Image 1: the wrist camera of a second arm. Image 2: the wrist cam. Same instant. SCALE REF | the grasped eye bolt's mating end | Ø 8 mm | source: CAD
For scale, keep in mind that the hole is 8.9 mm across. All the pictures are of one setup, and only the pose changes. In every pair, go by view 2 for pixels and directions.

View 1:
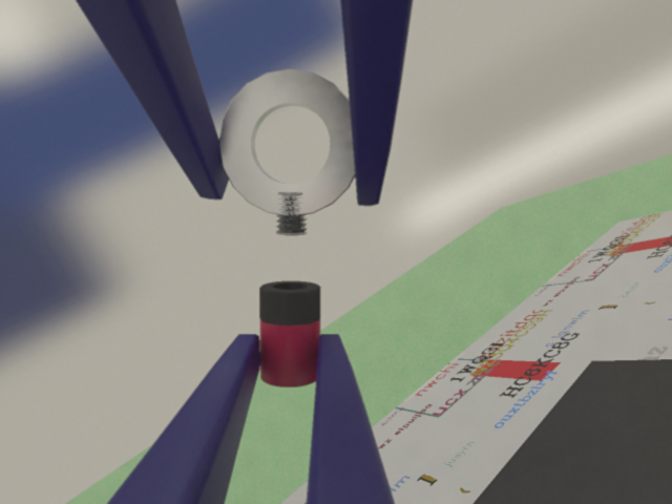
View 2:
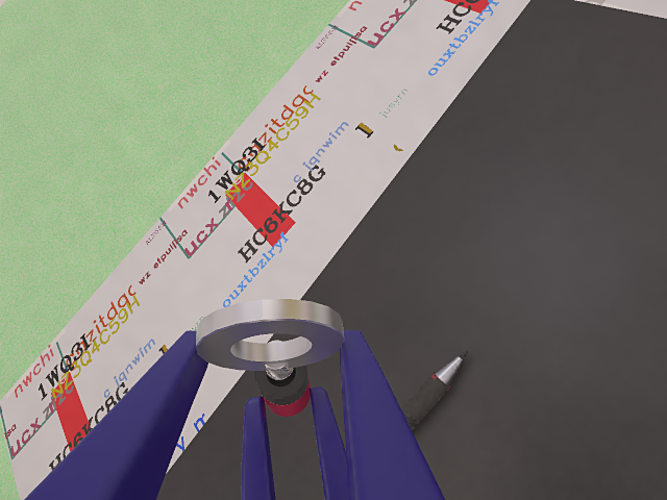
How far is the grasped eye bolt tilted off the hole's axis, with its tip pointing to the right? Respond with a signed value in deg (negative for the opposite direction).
0
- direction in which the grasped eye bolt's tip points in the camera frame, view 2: [0.00, 0.49, 0.87]

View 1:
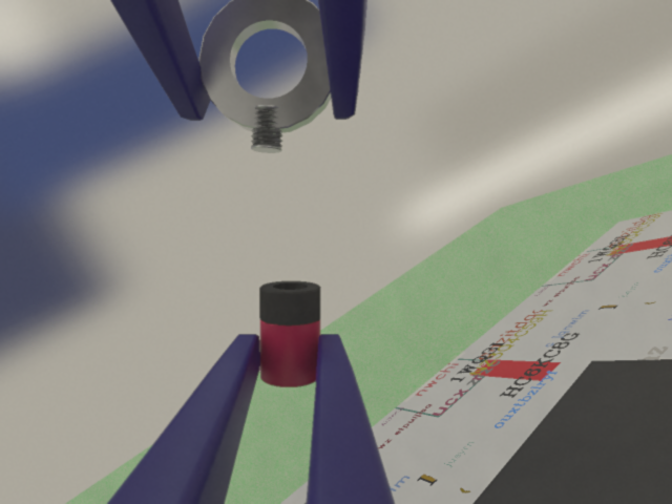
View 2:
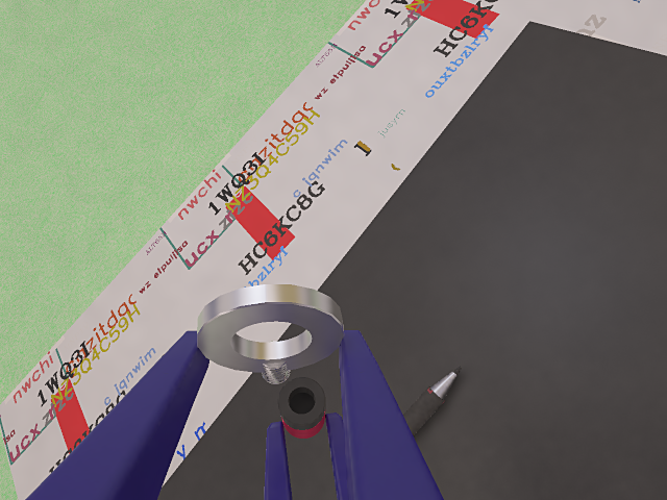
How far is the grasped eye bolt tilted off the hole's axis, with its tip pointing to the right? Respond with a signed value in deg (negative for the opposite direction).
-1
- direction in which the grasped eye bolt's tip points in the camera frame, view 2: [-0.03, 0.60, 0.80]

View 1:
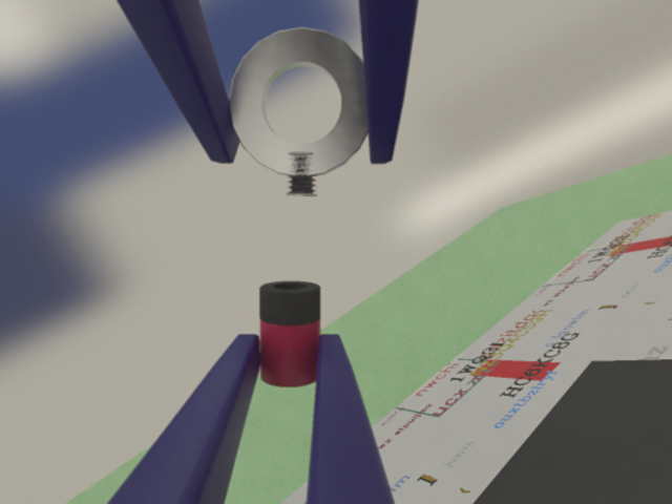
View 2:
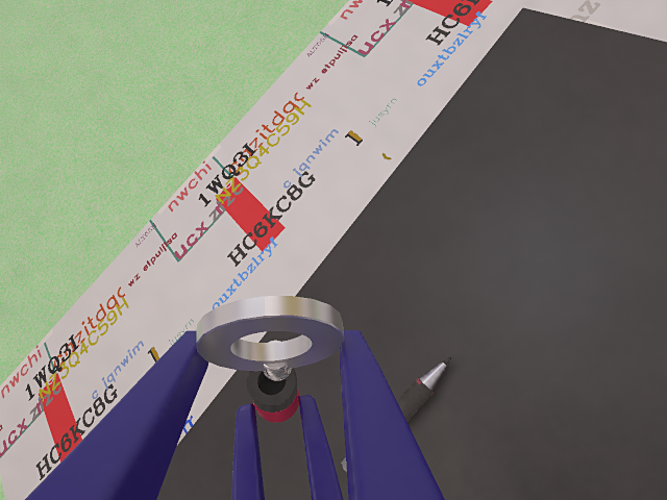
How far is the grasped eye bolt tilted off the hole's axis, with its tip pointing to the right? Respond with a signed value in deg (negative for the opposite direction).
0
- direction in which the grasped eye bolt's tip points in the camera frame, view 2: [-0.02, 0.52, 0.86]

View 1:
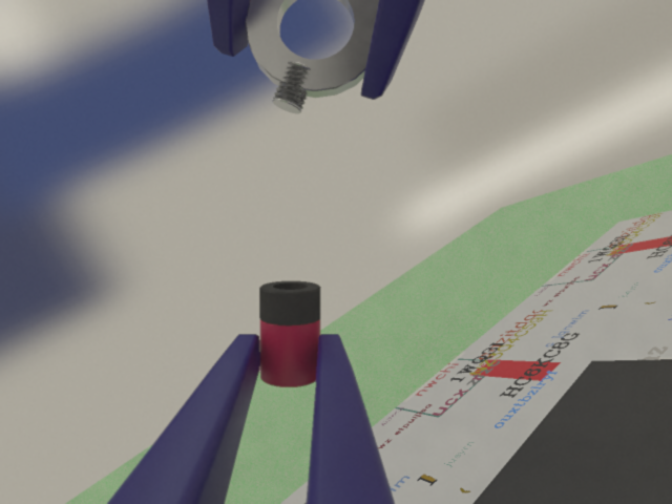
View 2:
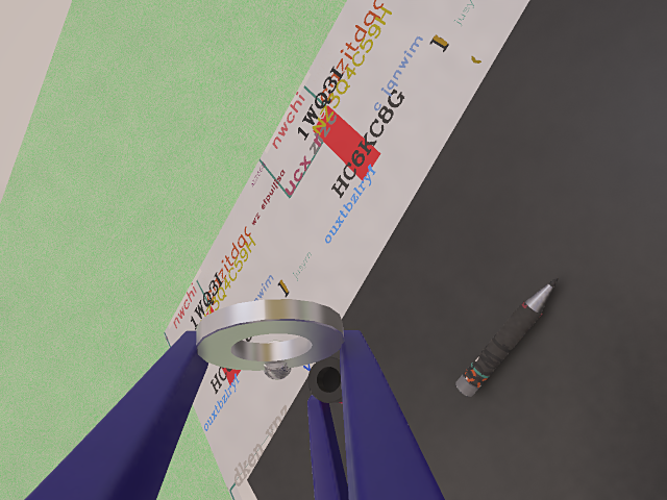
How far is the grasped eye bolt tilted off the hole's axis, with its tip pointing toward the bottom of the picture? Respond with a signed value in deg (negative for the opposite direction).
16
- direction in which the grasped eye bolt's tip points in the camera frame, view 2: [-0.02, 0.49, 0.87]

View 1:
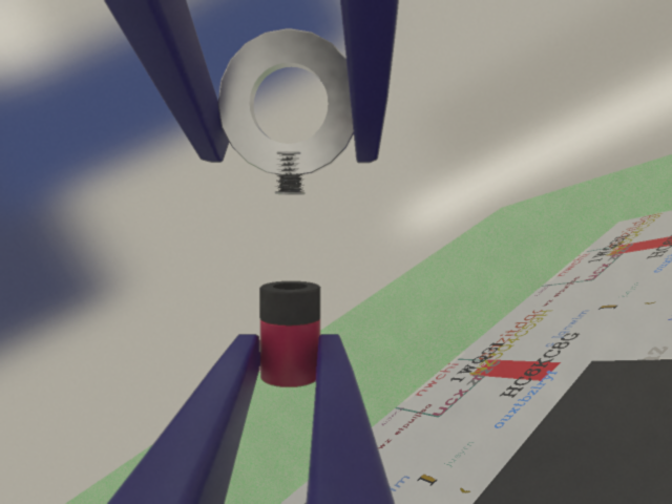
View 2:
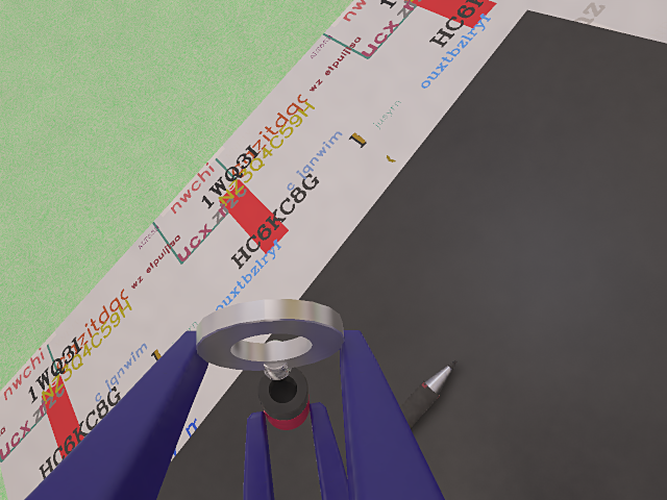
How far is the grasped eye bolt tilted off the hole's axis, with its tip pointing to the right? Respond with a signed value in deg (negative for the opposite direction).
0
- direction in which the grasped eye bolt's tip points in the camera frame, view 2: [-0.02, 0.49, 0.87]

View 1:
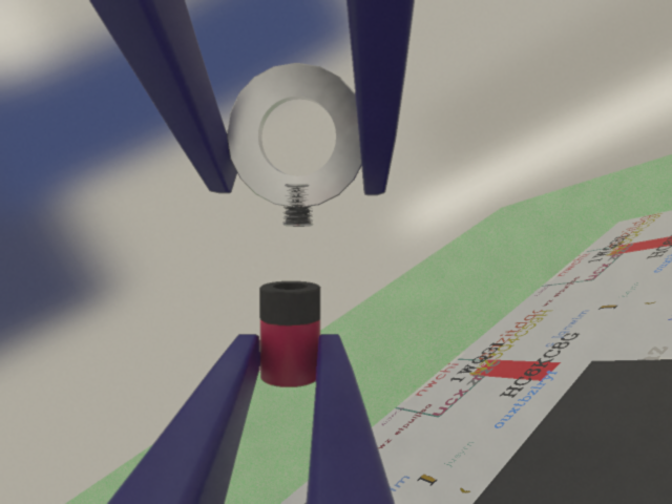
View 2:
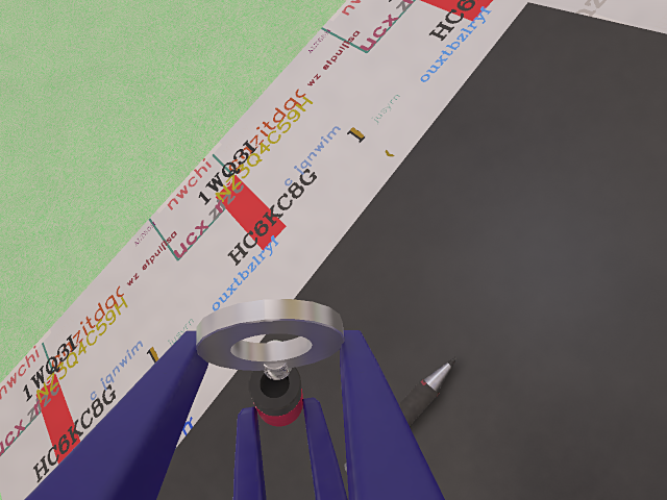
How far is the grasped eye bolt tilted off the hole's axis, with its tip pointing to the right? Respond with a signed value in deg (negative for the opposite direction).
0
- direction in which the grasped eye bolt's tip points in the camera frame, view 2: [-0.02, 0.49, 0.87]
